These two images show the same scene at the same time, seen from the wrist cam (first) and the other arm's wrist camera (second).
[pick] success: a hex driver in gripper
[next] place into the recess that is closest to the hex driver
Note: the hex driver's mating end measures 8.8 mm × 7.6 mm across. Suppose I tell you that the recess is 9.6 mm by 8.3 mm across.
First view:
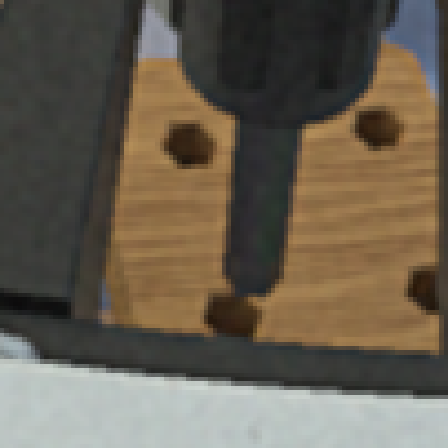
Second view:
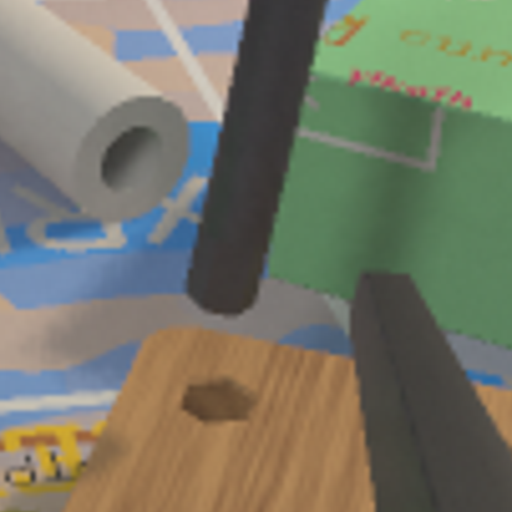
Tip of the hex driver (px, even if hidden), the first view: [251, 277]
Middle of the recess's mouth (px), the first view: [233, 315]
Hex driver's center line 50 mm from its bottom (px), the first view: [277, 49]
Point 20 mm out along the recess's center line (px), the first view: [258, 253]
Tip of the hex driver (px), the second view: [218, 301]
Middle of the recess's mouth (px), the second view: [215, 399]
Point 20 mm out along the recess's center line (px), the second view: [229, 259]
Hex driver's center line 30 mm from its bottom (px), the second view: [271, 74]
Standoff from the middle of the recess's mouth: 14 mm
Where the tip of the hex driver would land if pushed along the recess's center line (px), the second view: [209, 397]
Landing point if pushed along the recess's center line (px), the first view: [235, 320]
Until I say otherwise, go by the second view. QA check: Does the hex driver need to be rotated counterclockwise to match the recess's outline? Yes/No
Yes
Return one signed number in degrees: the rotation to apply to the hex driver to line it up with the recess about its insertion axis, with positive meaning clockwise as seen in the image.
-17
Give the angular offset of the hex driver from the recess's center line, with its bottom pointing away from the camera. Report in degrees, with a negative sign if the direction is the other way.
-5
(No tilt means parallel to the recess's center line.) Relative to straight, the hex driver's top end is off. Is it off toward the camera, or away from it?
away
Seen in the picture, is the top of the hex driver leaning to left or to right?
right
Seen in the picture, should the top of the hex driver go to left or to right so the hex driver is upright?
left
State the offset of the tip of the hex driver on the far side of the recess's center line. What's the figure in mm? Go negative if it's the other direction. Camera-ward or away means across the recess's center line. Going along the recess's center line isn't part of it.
0
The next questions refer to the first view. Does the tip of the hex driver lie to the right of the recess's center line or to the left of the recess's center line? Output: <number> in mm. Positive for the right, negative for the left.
0
